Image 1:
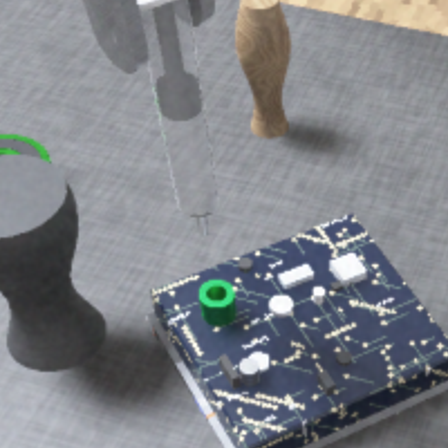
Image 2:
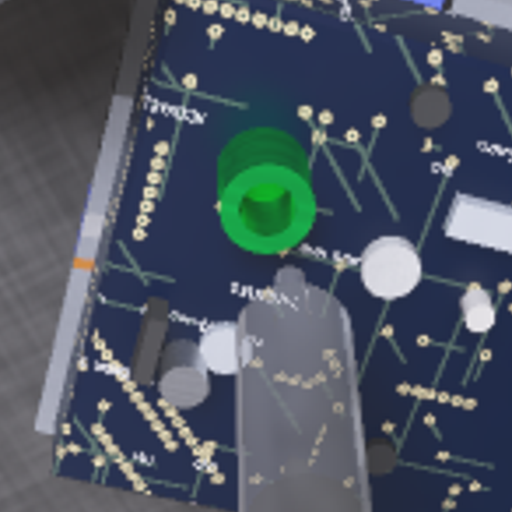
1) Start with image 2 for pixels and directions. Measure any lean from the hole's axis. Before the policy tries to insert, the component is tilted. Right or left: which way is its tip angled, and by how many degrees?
Right, 2 degrees
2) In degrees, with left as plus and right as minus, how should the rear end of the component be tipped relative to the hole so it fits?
-2°
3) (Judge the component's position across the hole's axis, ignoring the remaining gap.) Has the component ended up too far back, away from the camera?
No
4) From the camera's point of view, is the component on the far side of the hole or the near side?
The near side
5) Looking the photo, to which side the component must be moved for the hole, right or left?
Left
